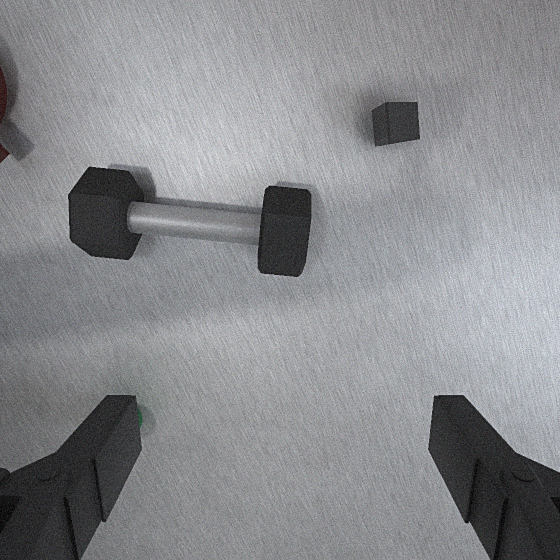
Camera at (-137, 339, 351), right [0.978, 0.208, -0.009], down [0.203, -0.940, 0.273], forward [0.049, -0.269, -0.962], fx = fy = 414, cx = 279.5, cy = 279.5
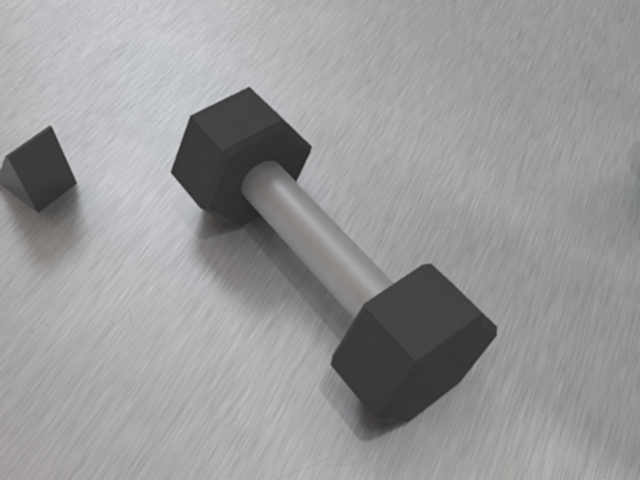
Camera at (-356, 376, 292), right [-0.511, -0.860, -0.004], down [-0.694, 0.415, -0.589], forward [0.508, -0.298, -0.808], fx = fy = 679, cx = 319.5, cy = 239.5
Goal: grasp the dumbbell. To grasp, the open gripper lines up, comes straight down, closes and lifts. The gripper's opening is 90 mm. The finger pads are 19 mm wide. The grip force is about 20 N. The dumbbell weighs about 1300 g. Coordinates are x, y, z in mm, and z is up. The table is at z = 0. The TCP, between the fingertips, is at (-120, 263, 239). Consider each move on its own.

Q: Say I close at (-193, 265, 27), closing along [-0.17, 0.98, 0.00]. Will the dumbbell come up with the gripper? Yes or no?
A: Yes

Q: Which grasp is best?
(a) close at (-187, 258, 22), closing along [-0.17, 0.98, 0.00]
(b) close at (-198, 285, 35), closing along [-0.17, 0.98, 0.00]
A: (a)

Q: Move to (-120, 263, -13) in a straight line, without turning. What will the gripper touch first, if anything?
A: The table
